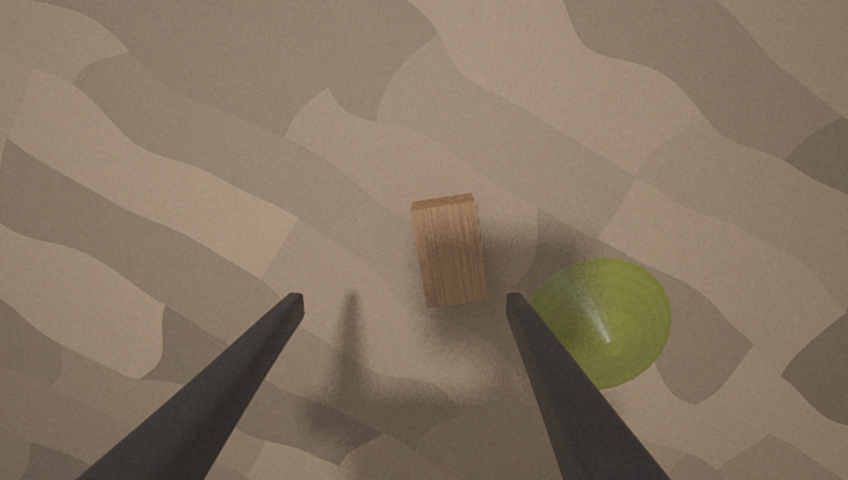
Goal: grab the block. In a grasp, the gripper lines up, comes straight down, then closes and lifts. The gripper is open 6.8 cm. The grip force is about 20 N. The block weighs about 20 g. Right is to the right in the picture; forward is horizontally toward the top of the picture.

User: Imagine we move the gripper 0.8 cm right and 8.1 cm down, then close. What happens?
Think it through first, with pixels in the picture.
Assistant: Open fingertips: (363, 238) and (496, 237)
Their height above the table: 0.6 cm
Way in: clear.
The fingers overlap it by 1.6 cm from their tips.
Width at the pads: 3.2 cm
Once gripped, the pads press on it about 10° from head-on.
Weight: about 20 g
Center of mass: (449, 249), 0.5 cm horizontally from the middle of where it's gripped
The pads can hold that.
Answer: It's held firmly, and lifts cleanly.
